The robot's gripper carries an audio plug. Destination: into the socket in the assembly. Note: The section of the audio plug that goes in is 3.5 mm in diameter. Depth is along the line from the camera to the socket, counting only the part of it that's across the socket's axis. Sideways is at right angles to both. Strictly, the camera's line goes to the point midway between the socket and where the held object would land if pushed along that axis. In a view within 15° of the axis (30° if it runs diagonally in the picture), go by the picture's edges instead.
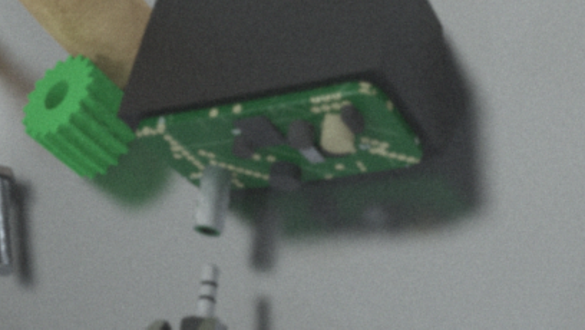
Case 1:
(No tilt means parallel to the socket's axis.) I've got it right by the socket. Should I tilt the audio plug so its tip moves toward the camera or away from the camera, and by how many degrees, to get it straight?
Tip toward the camera, 7°
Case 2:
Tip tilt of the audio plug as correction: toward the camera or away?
As correction, the tip should be tilted 7° toward the camera.
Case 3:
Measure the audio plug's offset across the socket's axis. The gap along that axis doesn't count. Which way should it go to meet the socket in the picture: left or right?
Left
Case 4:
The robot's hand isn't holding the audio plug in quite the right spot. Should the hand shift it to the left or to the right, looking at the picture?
It should shift it to the left.
